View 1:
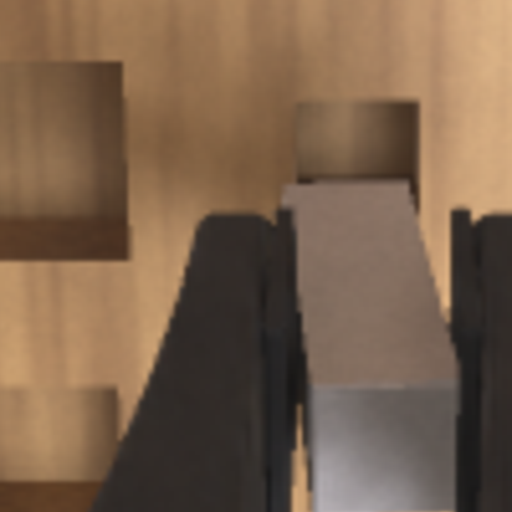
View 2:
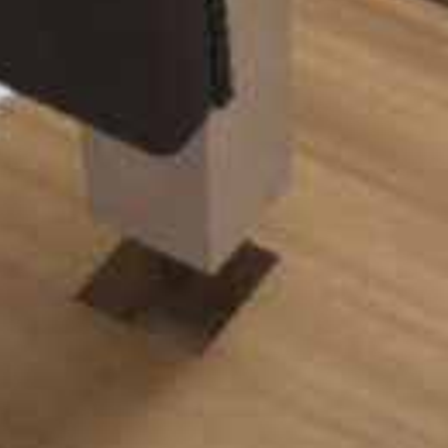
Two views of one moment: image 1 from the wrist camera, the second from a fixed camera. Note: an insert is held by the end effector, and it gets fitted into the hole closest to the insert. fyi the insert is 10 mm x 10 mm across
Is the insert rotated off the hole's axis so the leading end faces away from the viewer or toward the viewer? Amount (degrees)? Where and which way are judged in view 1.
0°
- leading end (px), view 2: (191, 202)
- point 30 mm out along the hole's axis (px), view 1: (364, 300)
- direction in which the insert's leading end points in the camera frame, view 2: [0.04, 0.62, 0.78]

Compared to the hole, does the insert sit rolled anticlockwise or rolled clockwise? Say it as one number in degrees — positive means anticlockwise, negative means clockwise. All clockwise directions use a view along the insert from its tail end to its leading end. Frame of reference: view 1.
0
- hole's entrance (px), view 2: (177, 277)

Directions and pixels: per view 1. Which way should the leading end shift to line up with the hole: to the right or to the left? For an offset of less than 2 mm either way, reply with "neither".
neither

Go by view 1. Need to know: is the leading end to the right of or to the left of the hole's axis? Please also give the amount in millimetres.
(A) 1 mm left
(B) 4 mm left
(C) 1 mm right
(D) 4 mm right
A
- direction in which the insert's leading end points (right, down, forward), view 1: [-0.05, -0.35, 0.93]

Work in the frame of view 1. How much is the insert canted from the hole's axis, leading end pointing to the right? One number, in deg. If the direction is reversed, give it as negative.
-3

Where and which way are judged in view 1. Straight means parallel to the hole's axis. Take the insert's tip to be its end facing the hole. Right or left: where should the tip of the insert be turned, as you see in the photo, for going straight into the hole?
right
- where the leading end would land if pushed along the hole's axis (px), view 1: (343, 189)
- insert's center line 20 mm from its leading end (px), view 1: (364, 337)
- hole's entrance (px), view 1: (357, 160)

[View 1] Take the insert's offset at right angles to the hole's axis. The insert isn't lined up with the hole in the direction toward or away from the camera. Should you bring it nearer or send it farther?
Nearer

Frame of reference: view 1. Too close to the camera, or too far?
Too far.
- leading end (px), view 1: (345, 238)
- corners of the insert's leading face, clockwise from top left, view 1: (283, 182), (406, 178), (405, 292), (285, 296)
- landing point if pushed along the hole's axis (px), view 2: (200, 304)
